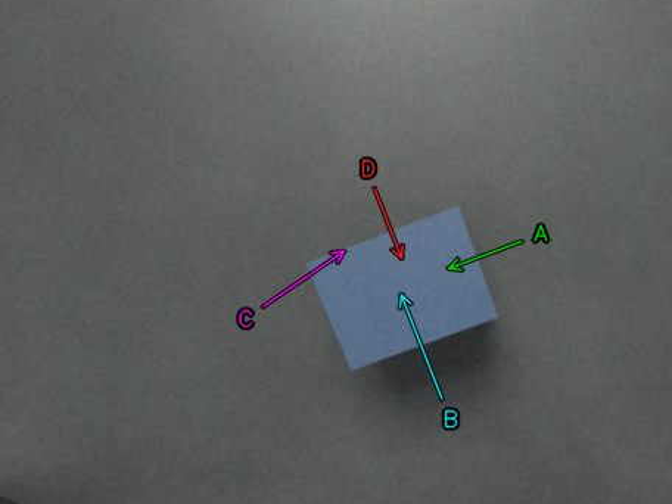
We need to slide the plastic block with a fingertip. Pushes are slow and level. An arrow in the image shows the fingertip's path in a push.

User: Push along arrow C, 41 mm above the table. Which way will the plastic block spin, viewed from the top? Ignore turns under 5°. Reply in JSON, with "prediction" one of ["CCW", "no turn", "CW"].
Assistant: {"prediction": "CW"}

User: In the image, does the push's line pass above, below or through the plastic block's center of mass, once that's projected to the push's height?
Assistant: Above it

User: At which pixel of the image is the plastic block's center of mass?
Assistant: (409, 284)
